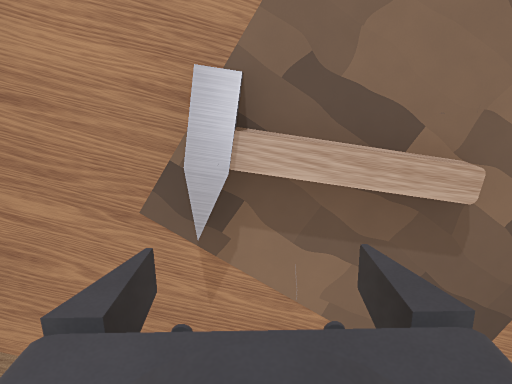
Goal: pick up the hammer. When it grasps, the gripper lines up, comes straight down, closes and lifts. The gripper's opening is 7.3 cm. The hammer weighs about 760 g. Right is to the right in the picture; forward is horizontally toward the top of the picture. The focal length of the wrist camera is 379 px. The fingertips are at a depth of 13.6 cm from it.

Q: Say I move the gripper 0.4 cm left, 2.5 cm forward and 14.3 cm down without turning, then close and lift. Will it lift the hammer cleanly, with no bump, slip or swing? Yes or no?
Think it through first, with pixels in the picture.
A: Open fingertips: [197, 141] and [300, 139]
Their height above the table: 1.7 cm
Way in: a finger hits the hammer at [193, 134].
Answer: No

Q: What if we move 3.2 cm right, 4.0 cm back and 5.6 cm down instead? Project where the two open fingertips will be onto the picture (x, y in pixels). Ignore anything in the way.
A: [247, 288] and [384, 286]

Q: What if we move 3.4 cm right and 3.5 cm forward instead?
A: [249, 175] and [467, 171]

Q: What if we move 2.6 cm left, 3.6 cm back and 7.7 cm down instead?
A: [147, 263] and [273, 261]
